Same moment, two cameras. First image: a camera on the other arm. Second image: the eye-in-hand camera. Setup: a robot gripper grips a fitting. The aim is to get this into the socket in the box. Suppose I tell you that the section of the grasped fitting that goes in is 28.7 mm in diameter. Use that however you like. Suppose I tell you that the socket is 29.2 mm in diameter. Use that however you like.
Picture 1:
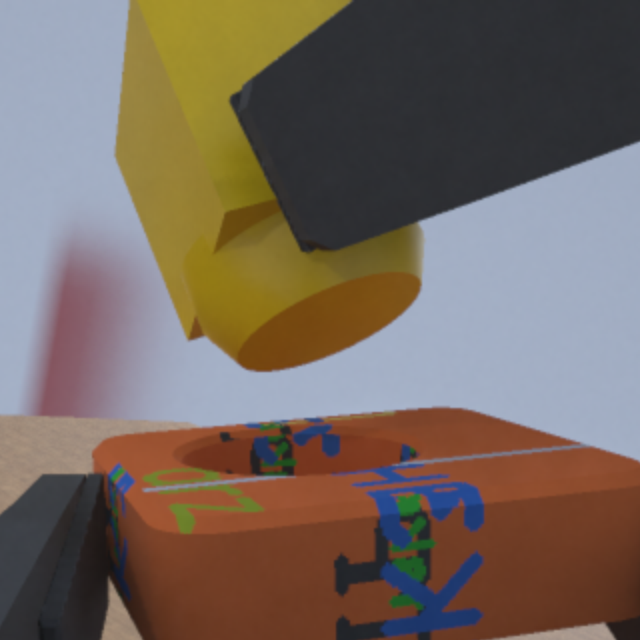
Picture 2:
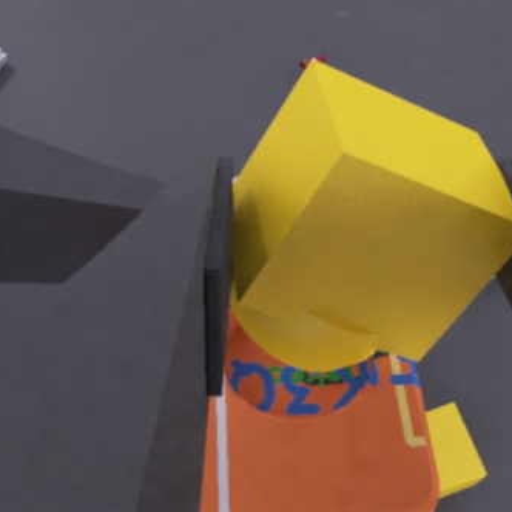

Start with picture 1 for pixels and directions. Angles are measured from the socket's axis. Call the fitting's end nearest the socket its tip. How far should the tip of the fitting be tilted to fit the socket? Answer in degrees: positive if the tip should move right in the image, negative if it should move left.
-21°
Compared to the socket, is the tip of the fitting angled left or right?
Right.
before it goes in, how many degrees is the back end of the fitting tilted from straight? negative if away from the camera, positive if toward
-25°
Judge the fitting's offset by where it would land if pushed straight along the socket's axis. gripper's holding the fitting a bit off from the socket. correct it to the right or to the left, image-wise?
to the left
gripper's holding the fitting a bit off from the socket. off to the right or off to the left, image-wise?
to the right
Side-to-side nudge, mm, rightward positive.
-4.1 mm
